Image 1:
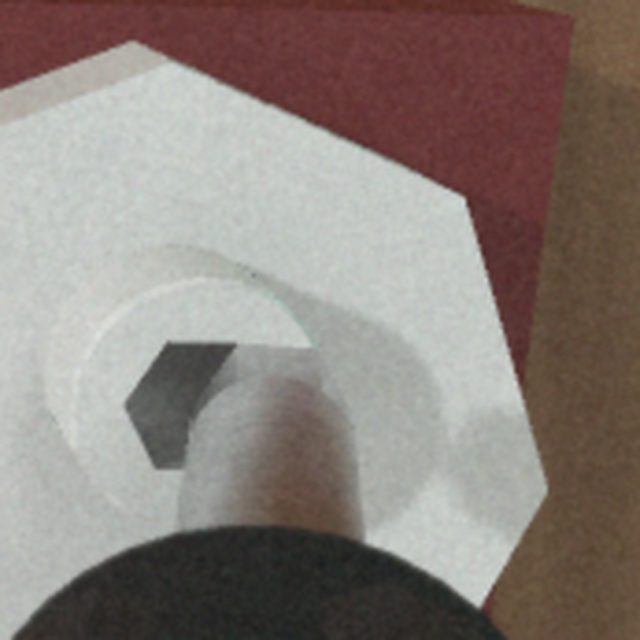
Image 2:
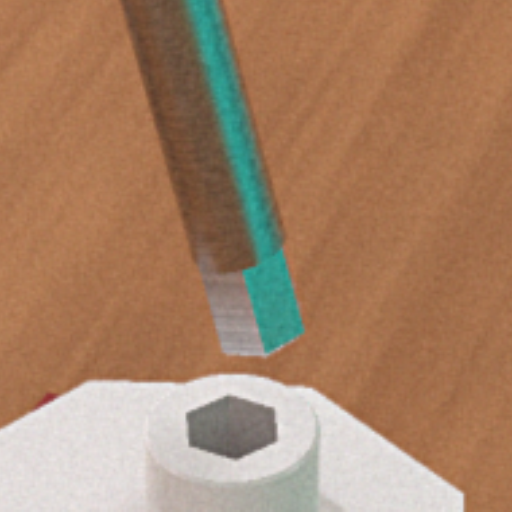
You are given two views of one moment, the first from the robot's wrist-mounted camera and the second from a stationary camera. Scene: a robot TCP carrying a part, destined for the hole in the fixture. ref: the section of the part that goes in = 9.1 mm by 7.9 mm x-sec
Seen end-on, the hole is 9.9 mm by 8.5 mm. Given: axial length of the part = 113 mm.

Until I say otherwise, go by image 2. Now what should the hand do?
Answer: Swing the part's tail end 13.5 deg right and 6.1 deg closer to the camera, pivoting on its leading end. Move the part 2.9 mm left and 1.6 mm closer to the camera. Then slide it straight in.
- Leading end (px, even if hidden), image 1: (273, 408)
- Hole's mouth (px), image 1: (199, 407)
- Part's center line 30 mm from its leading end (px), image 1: (266, 577)
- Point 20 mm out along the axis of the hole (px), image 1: (280, 504)
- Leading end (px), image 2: (263, 334)
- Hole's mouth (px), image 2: (232, 427)
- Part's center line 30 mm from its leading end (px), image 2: (188, 62)
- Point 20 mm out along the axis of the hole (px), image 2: (232, 257)
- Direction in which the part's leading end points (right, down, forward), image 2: [0.20, 0.89, 0.41]
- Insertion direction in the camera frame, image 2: [-0.04, 0.87, 0.50]
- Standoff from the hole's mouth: 9.8 mm
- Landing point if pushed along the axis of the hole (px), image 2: (263, 416)
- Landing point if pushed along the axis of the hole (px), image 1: (234, 366)

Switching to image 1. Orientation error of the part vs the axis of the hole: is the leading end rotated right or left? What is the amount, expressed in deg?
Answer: Right, 14.8 deg

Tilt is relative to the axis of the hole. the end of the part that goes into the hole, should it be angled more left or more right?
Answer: left
